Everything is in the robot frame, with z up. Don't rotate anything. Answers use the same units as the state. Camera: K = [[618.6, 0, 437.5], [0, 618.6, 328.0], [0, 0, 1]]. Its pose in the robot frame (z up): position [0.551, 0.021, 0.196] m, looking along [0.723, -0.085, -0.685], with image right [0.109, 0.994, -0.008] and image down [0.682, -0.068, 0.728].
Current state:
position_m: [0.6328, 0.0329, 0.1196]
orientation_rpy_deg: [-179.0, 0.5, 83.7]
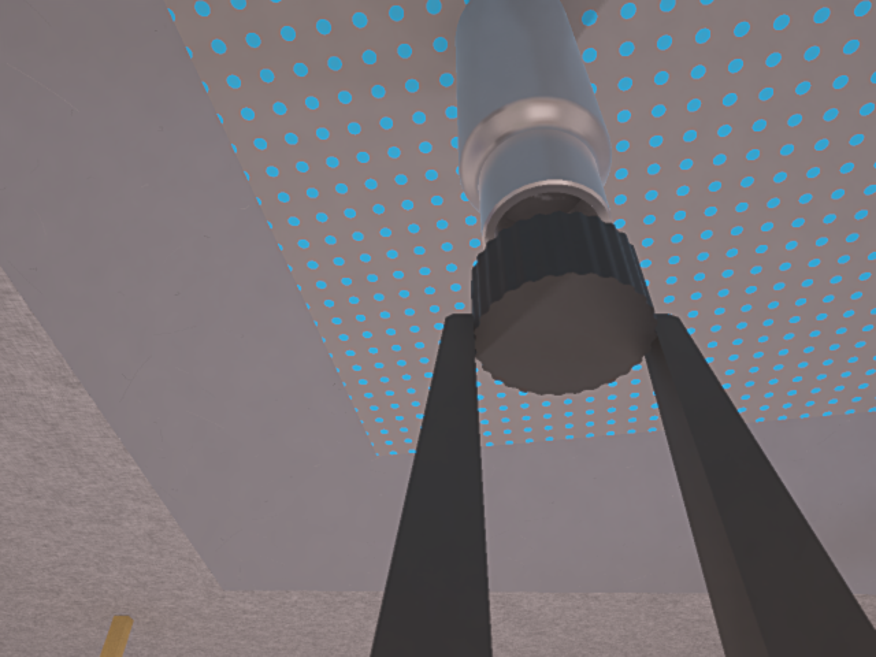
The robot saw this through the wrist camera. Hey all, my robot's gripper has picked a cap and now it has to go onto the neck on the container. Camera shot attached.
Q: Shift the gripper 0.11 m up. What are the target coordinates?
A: [0.6328, 0.0329, 0.2296]
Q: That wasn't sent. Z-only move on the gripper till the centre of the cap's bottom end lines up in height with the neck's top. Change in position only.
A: [0.0000, 0.0000, -0.0123]
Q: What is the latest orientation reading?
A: [-179.0, 0.5, 83.7]
